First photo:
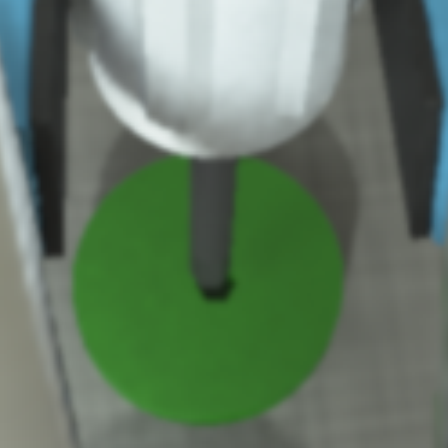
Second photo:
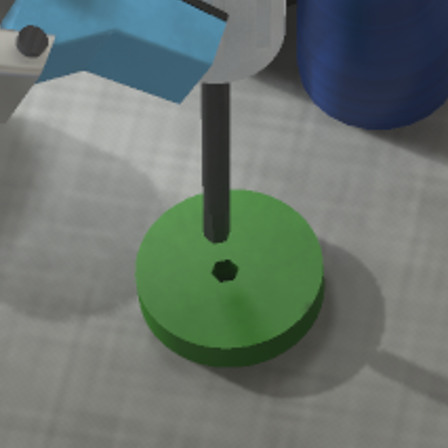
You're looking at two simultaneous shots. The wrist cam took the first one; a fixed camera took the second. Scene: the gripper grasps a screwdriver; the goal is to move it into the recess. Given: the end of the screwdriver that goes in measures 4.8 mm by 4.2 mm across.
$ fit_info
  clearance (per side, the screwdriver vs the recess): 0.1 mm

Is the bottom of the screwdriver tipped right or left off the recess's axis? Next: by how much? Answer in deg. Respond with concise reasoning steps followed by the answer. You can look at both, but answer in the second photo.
Bottom at [216, 233]
50 mm back along its center line: [215, 74]
If it were straight, that would be at [196, 68]
The difference has a component of 18.7 px right
At about 6.19 px/mm, that's 18.7 / 6.19 = 3.0 mm
Its rear end leans asin(3.0 / 50) = 3° that way, so its bottom points left
Answer: 3 deg left

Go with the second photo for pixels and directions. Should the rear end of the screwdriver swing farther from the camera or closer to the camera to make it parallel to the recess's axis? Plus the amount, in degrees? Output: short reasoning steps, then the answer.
If it were straight, the screwdriver would be seen about 33° from end-on
It's seen about 31° from end-on
Its rear end leans 33 - 31 = 2° closer to the camera, so its bottom points farther from the camera
Answer: 2 deg farther

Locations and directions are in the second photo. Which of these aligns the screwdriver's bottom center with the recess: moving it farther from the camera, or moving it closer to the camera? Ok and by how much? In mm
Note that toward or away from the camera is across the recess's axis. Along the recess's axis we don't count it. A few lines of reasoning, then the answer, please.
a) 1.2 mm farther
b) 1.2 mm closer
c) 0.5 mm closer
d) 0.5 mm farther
The second photo: bottom at [216, 233], recess at [225, 270]
The first photo: bottom at [209, 270], recess at [216, 283]
Let g be the gap along the axis, d the offset away from the second photo's camera, and s the offset to the right in the second photo
s ≈ -0.6 mm
In the second photo it looks 6.6 mm out along the axis: 0.53 g + 0.85 d = 6.6
In the first photo it looks -0.8 mm across the axis (right is positive): -0.88 d - 0.47 s = -0.8
Solving: g = 10.5 mm, d = 1.2 mm
Answer: b

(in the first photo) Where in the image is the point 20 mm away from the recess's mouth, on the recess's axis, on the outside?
[218, 240]

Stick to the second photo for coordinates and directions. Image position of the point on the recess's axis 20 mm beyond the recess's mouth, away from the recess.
[217, 210]

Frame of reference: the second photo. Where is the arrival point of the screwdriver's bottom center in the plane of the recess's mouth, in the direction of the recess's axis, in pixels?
[220, 265]

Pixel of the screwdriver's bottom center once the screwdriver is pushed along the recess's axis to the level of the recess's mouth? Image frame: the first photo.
[209, 292]

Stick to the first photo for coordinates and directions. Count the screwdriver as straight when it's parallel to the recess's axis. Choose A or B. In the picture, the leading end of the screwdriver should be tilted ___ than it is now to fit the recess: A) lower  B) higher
B
